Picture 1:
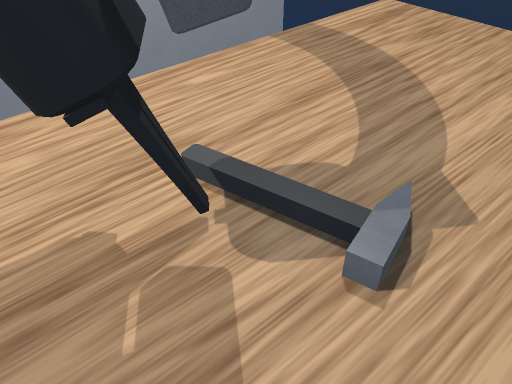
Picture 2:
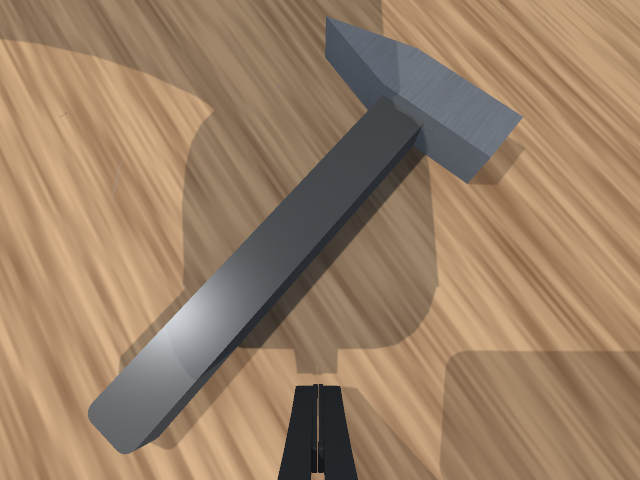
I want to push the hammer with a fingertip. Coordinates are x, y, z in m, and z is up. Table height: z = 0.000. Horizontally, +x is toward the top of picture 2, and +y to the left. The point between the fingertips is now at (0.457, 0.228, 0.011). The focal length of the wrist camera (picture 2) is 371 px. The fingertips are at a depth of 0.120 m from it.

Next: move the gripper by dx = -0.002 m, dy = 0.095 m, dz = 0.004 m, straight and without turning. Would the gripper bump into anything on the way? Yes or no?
Yes
